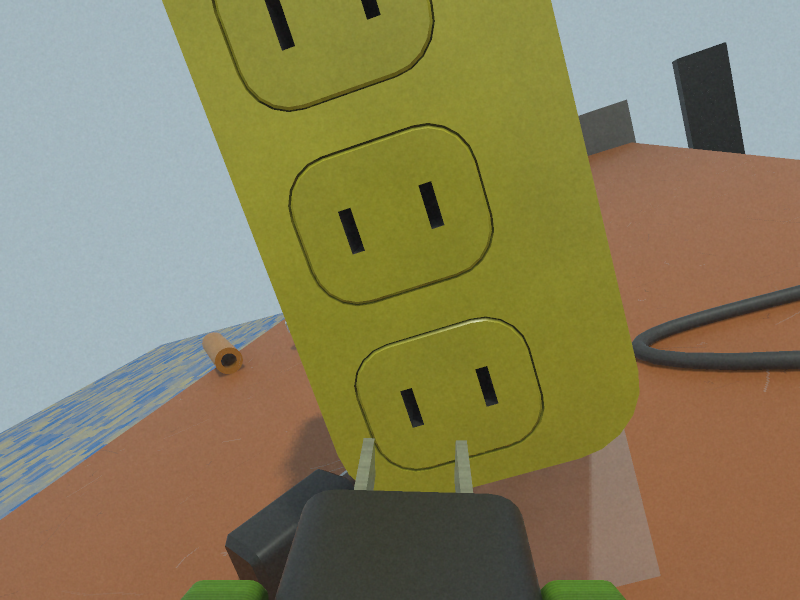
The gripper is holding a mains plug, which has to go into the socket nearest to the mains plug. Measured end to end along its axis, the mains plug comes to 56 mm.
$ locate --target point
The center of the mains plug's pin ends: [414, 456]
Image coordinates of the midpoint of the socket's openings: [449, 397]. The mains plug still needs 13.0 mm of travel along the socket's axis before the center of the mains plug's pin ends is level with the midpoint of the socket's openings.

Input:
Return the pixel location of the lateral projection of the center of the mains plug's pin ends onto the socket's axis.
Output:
[455, 435]
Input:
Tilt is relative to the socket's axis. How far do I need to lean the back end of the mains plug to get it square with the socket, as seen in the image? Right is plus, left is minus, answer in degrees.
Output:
1.5°
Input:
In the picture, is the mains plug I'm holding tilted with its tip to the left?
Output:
No
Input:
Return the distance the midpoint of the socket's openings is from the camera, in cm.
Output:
8.7 cm
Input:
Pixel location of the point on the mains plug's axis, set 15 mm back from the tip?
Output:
[412, 538]
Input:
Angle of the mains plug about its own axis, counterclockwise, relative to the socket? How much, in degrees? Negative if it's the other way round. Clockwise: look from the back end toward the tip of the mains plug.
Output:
-18.1
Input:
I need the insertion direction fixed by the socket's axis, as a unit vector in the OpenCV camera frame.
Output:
[0.02, -0.23, 0.97]
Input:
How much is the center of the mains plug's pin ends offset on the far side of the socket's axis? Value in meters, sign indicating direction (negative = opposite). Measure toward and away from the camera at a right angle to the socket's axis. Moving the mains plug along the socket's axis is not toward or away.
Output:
0.0028
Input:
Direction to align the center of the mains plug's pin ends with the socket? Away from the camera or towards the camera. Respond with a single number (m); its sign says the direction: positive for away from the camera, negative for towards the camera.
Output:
-0.0028
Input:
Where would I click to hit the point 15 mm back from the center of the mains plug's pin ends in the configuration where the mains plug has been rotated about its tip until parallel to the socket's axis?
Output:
[414, 526]
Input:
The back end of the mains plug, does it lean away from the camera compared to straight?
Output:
Yes
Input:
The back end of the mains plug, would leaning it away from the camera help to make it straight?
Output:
No
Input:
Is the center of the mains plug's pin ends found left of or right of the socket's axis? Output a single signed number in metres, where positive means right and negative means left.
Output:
-0.0058
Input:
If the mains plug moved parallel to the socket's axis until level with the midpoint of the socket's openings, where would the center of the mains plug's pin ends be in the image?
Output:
[415, 415]
